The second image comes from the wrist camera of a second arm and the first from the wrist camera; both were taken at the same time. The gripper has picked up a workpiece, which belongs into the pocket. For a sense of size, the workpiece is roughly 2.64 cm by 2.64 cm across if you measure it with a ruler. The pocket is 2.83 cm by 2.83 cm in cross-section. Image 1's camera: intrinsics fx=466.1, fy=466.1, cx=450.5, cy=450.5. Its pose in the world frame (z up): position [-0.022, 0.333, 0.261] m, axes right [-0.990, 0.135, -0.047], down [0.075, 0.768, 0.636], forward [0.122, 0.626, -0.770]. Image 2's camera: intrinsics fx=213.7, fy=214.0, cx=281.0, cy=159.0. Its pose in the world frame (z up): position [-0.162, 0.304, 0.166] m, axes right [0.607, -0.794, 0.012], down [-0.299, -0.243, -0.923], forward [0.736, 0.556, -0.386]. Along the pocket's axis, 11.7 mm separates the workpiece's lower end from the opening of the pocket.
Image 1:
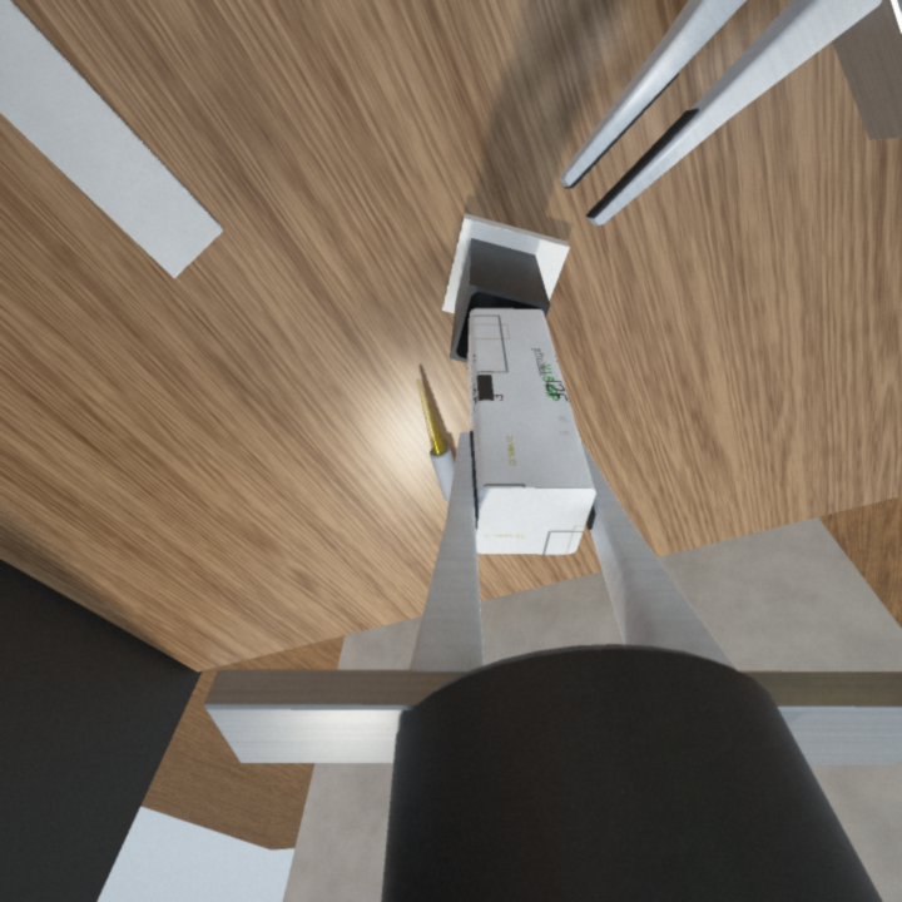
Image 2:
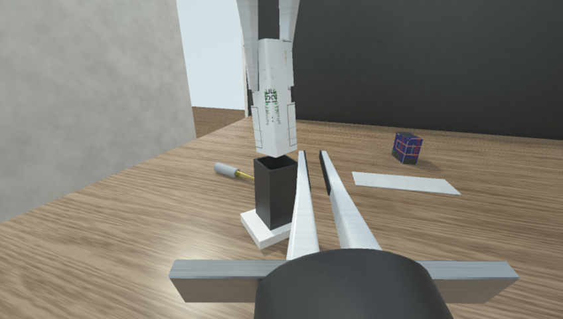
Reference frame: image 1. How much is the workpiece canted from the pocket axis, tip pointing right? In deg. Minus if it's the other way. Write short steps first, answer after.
Tip at [504, 342]
50 mm back along its center line: [517, 431]
If it were straight, that would be at [511, 420]
The difference has a component of 5.7 px right
At about 3.45 px/mm, that's 5.7 / 3.45 = 1.7 mm
Its back end leans asin(1.7 / 50) = 2° that way, so its tip points left
Final answer: -2

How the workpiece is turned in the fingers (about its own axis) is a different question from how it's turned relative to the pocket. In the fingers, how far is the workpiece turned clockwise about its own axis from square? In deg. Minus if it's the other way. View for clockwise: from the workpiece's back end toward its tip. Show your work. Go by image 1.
Across its tip, its midline runs from [468, 341] to [539, 342]
Square in the fingers, that would run from [468, 341] to [539, 342]
So it's rolled about 0°
Final answer: 0

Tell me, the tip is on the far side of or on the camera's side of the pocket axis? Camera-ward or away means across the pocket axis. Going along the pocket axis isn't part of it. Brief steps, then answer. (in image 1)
Image 1: tip at [504, 342], pocket at [497, 333]
Image 2: tip at [276, 150], pocket at [276, 161]
Let g be the gap along the axis, d the offset away from image 1's camera, and s the offset to the right in image 1
s ≈ 2.1 mm
In image 1 it looks 3.4 mm out along the axis: 0.43 g + 0.9 d - 0.01 s = 3.4
In image 2 it looks 9.7 mm out along the axis: 0.92 g + 0.24 d - 0.31 s = 9.7
Solving: g = 11.7 mm, d = -1.8 mm
Final answer: camera's side

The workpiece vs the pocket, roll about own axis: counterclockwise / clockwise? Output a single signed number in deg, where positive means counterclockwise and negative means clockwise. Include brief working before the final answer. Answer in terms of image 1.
Across its tip, its midline runs from [468, 341] to [539, 342]
Matched to the pocket, that would run from [469, 334] to [537, 349]
So it's rolled about 13° counterclockwise
Final answer: 13

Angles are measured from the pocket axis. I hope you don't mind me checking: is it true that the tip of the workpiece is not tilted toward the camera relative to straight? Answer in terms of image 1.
No

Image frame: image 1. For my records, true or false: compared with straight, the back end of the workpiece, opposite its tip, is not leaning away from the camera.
False

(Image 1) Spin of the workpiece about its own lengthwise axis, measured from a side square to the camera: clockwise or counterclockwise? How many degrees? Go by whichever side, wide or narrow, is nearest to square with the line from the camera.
12° clockwise
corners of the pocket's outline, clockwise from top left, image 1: [472, 289], [544, 308], [520, 371], [454, 356]
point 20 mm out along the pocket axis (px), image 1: [499, 357]
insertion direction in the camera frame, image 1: [0.05, -0.64, 0.77]
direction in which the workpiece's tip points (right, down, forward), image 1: [0.00, -0.70, 0.72]
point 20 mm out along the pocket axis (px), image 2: [276, 140]
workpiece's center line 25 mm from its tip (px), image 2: [274, 121]
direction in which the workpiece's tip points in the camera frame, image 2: [0.08, 0.93, 0.36]
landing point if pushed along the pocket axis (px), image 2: [276, 162]
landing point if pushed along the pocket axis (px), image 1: [502, 328]

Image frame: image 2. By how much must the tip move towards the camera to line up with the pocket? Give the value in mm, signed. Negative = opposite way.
-2.8

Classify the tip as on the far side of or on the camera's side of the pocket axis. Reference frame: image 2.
camera's side

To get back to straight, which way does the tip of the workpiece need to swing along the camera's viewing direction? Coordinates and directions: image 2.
Away from the camera

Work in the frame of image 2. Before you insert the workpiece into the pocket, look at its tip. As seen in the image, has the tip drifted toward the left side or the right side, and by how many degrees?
The right side, 5 degrees

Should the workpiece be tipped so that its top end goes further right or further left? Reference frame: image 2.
right
